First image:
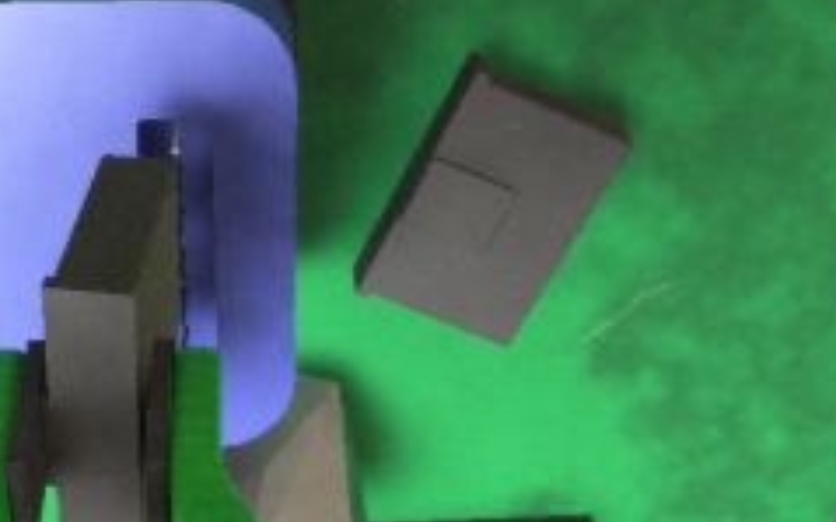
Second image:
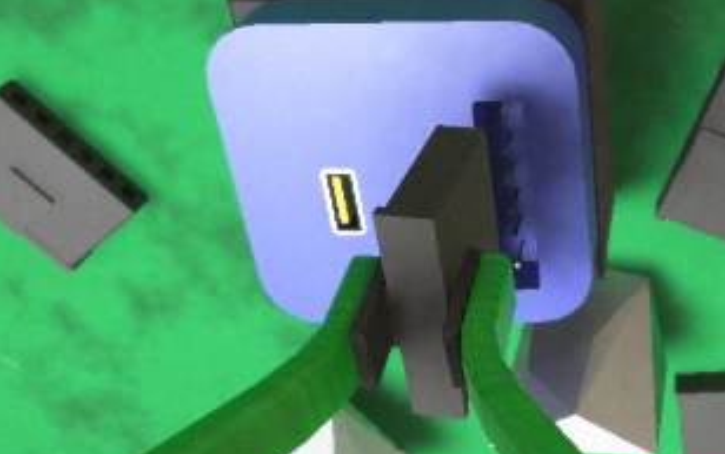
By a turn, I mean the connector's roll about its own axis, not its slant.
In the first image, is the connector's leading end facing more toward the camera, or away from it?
Away
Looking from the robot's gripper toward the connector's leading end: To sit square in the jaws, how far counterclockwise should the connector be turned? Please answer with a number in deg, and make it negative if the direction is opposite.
2
